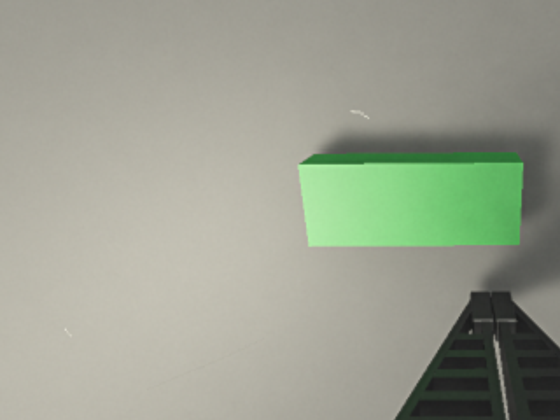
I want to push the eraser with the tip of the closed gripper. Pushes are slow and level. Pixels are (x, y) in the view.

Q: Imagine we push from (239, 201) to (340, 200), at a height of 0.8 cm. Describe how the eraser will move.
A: It slides along with almost no turn.
